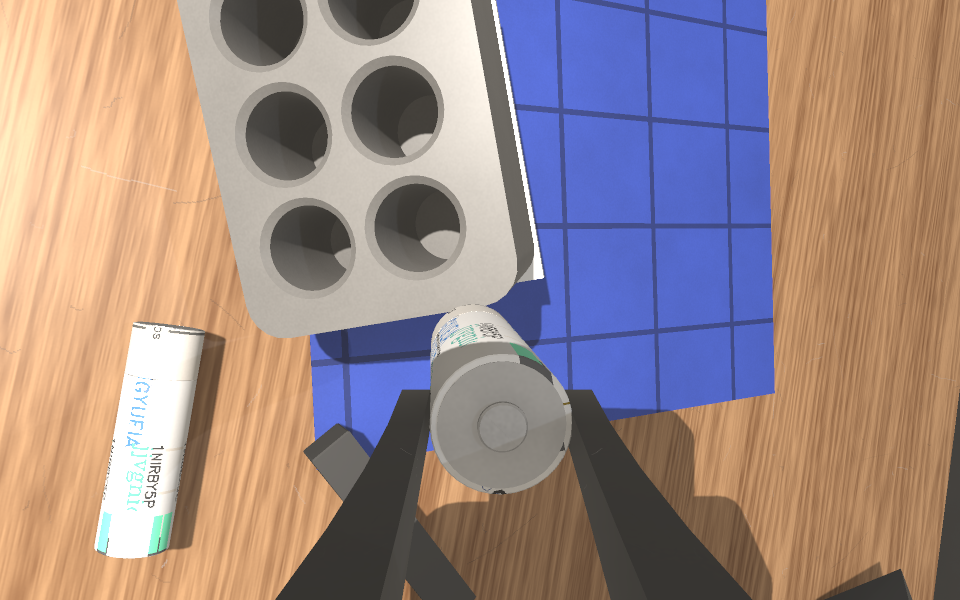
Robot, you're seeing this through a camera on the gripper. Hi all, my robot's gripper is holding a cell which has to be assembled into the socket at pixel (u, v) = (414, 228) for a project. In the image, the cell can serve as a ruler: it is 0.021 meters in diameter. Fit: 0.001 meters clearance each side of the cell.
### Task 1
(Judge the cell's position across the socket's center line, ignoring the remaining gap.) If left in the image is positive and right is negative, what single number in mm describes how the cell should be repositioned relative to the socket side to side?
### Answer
+16 mm

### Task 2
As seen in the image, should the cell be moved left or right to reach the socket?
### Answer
Left

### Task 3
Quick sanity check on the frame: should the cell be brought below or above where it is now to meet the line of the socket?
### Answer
Above

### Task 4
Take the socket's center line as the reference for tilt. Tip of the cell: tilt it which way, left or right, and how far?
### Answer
13° to the right

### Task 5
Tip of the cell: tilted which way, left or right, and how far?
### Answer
13° to the left

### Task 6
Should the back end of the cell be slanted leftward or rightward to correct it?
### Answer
It should be slanted leftward.

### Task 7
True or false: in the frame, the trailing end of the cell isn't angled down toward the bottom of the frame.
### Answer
True

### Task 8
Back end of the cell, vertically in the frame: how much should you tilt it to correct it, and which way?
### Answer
2°, down
